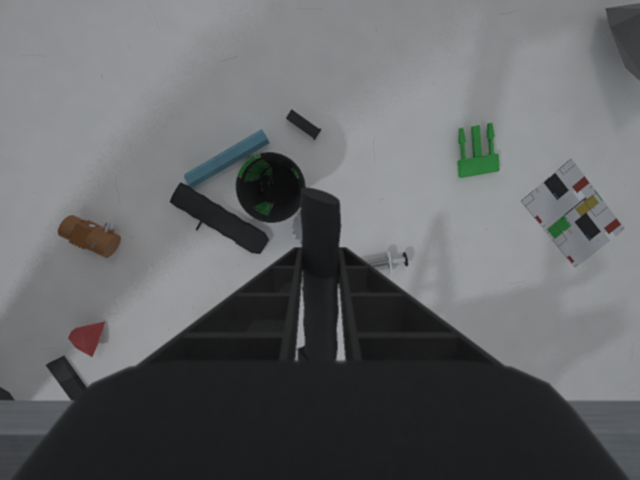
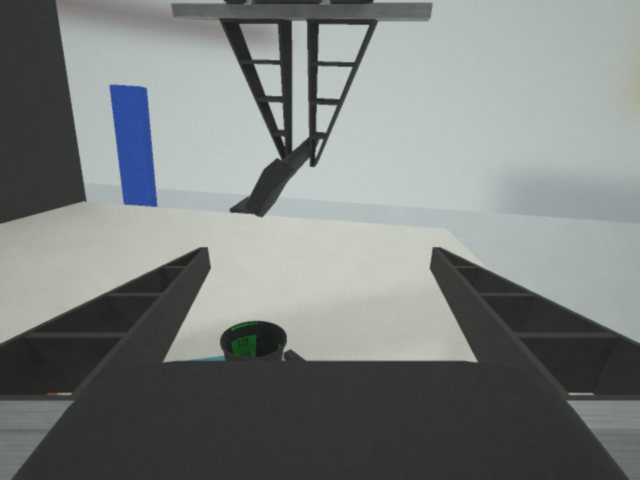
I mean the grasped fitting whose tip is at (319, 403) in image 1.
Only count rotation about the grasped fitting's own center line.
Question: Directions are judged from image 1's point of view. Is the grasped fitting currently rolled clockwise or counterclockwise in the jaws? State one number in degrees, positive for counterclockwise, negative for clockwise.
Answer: 30
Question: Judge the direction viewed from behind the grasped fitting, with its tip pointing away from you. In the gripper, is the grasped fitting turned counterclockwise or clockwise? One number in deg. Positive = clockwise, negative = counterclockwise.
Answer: -30
